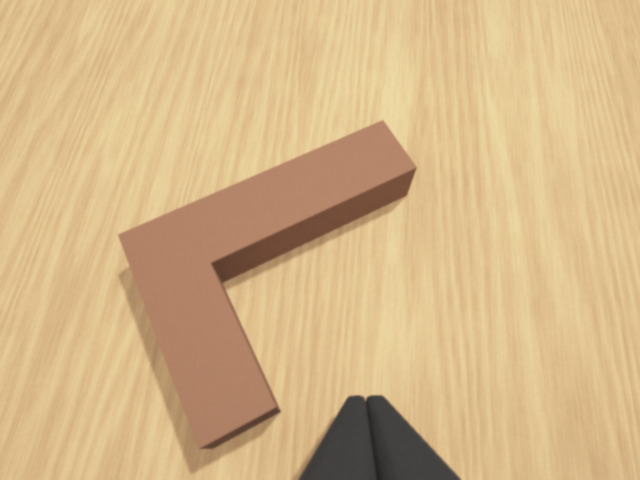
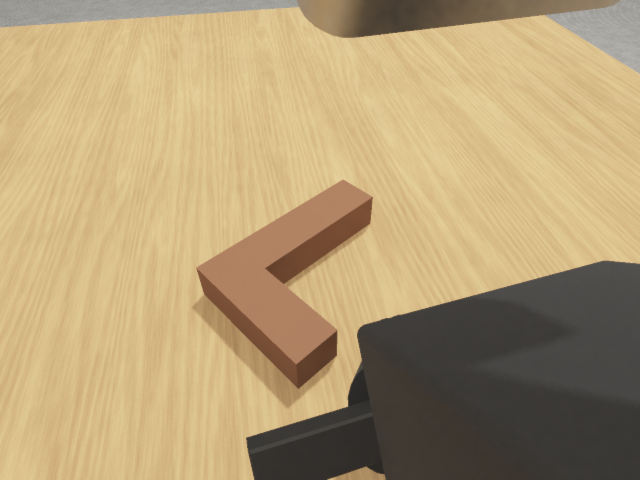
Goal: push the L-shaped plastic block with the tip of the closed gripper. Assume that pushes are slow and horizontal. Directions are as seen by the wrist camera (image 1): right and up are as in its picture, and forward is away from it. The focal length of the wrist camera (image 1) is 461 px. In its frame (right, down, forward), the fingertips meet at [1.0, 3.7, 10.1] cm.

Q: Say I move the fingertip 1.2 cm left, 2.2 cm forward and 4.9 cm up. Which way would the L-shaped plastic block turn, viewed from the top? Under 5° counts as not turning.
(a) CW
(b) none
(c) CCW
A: c

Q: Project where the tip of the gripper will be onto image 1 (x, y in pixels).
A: [311, 192]

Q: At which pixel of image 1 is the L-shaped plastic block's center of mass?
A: [256, 255]
